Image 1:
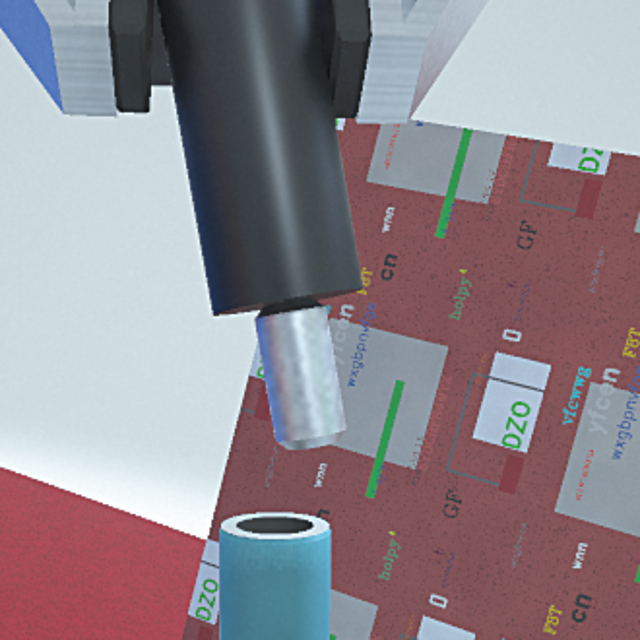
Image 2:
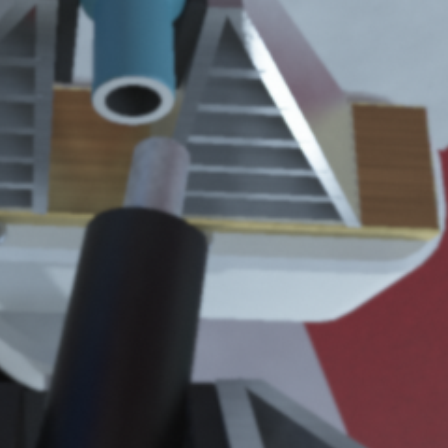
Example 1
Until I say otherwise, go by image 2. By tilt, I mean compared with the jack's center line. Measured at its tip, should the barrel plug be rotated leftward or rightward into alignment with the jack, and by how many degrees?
Leftward, 9.5°

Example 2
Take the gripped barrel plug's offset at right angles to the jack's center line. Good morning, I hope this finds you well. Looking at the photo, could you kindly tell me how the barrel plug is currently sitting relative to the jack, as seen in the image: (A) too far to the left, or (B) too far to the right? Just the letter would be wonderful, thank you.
B

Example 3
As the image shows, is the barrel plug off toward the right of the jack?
Yes

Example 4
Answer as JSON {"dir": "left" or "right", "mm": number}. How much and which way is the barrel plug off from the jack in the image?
{"dir": "right", "mm": 2.9}

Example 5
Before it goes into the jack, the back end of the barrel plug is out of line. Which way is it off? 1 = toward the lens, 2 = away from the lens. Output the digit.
1

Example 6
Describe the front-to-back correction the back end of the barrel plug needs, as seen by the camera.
Leaning away from the camera

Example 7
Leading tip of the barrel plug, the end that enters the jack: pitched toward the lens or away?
Away
